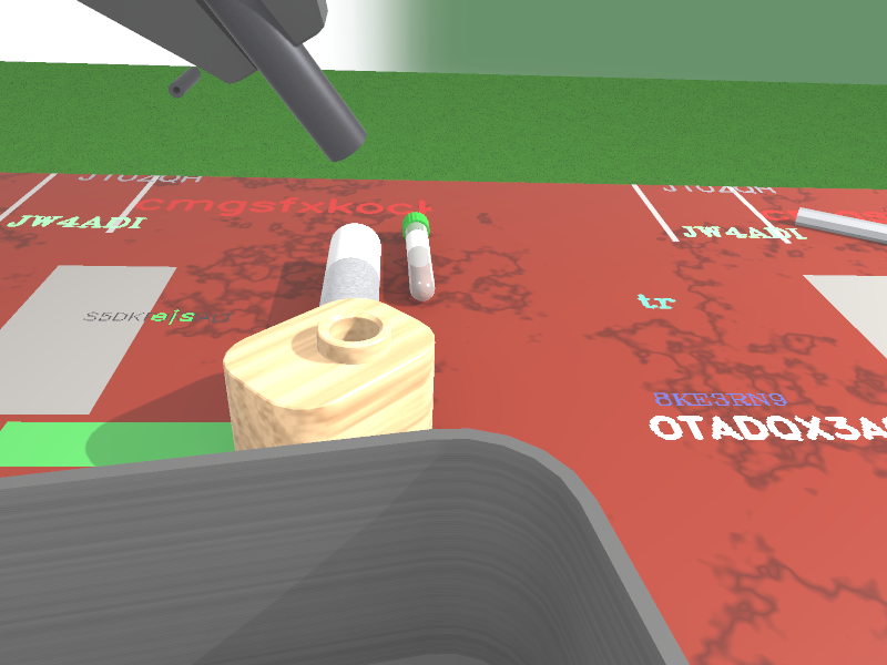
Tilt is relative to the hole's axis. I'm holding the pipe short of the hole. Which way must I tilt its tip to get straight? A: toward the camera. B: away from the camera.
A
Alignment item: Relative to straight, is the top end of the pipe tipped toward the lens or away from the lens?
The top end is tipped 11° toward the lens.
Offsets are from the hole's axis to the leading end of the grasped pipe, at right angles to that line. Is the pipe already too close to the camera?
No
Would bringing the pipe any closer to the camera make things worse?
No
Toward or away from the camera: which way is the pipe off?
Away from the camera
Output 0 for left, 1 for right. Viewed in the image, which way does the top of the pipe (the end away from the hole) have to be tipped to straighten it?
1
